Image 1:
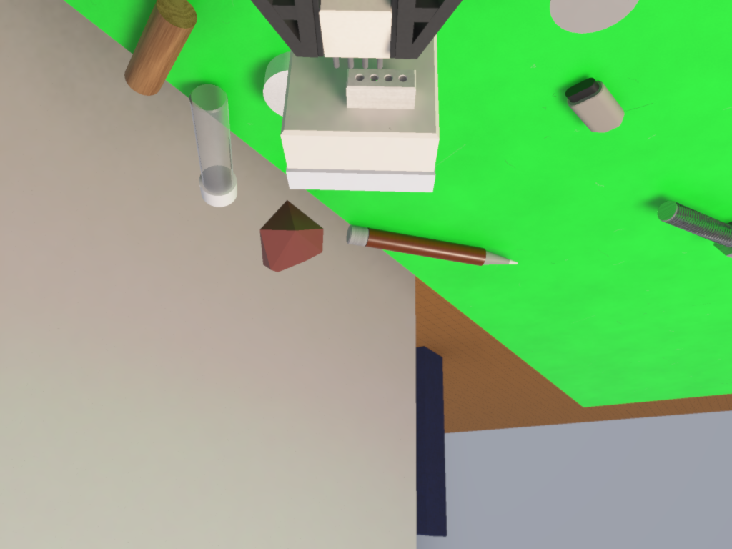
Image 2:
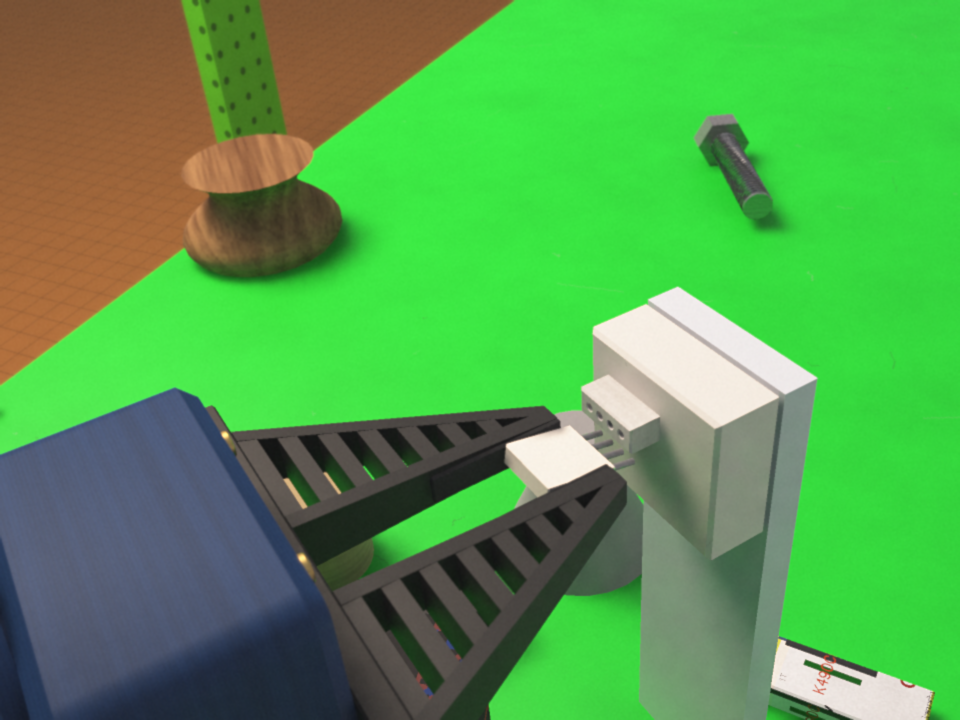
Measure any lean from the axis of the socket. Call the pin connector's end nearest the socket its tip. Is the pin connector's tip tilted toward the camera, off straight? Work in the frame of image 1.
No.

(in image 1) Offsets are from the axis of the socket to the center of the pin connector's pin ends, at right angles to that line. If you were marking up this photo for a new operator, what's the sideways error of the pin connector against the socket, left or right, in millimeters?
Left, 5.6 mm

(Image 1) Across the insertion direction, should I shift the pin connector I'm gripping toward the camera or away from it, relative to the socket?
I should shift it toward the camera.

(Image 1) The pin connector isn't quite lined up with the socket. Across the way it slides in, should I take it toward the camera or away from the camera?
toward
